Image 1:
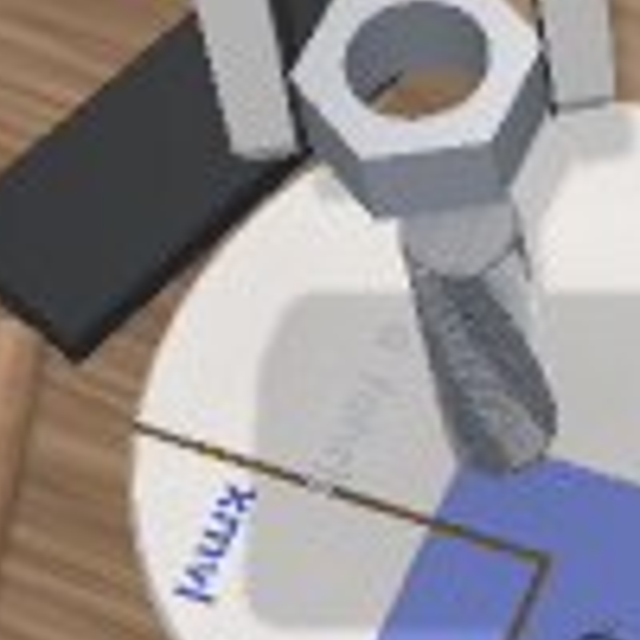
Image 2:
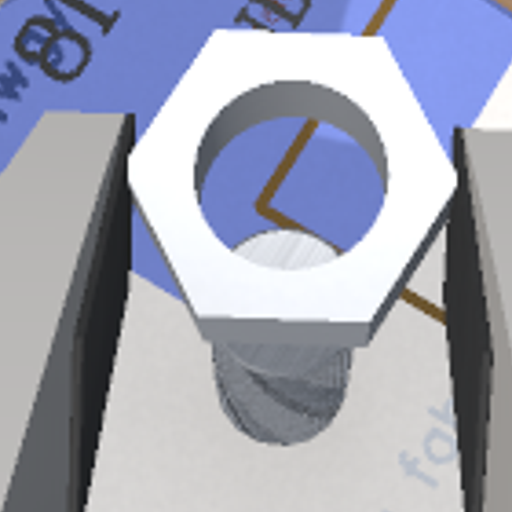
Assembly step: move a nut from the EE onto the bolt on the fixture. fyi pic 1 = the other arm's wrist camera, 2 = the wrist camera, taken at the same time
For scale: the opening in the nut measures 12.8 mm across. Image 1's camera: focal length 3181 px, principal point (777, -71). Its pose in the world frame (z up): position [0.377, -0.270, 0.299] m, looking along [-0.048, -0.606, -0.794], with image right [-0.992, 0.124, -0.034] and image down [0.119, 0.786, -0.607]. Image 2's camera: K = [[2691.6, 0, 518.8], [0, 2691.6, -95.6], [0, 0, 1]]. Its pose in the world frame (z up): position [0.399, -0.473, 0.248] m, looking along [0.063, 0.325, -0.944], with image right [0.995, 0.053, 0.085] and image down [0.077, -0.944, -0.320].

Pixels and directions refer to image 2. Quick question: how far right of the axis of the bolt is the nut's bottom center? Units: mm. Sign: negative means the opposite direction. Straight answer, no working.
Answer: 0.6
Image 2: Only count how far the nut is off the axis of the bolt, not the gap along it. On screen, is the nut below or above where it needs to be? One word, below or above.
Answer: above
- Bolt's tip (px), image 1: (458, 224)
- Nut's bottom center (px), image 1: (429, 125)
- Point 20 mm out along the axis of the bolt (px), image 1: (433, 106)
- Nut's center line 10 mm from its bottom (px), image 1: (417, 60)
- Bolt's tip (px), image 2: (283, 300)
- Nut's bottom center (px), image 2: (292, 206)
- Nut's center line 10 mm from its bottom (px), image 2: (291, 174)
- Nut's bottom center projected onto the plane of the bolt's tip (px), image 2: (291, 265)
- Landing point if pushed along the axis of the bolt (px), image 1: (456, 249)
